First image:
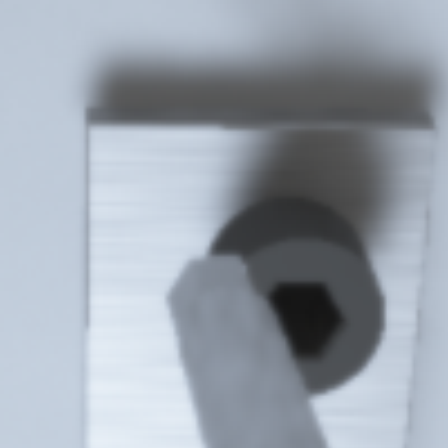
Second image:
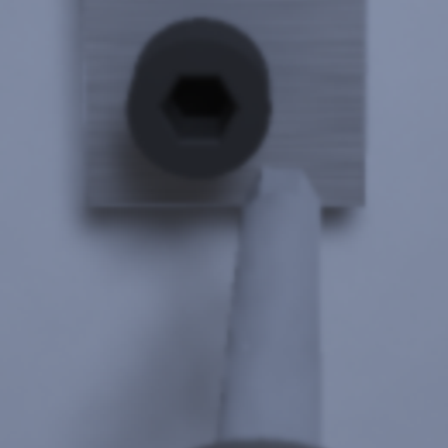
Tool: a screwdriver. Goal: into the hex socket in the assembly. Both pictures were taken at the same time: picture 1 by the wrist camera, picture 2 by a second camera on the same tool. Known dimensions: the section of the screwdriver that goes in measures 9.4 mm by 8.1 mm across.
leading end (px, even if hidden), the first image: (213, 293)
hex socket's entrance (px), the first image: (299, 321)
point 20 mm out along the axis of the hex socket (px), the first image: (326, 411)
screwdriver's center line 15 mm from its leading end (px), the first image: (234, 356)
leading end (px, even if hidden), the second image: (281, 197)
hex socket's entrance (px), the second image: (198, 109)
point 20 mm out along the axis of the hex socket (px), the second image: (194, 157)
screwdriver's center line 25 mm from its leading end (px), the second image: (277, 282)
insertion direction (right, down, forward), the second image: [0.00, -0.27, 0.96]
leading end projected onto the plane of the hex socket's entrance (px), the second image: (279, 170)
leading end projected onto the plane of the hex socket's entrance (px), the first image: (204, 250)

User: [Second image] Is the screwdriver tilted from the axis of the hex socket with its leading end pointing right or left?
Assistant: right

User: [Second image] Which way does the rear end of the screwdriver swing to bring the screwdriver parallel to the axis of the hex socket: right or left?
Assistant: right

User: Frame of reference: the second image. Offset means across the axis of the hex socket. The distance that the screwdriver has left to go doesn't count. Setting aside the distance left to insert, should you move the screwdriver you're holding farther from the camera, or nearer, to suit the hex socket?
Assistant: Nearer

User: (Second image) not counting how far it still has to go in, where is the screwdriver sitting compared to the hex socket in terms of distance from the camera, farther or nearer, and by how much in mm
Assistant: farther, 8.0 mm

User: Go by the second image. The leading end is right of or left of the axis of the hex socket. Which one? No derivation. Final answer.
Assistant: right

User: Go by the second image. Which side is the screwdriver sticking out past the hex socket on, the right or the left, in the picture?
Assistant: right

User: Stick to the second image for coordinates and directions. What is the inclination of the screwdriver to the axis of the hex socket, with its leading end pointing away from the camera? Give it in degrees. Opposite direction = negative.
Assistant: -2

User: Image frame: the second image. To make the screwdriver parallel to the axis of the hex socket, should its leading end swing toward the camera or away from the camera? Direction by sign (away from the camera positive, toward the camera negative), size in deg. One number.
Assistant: 2
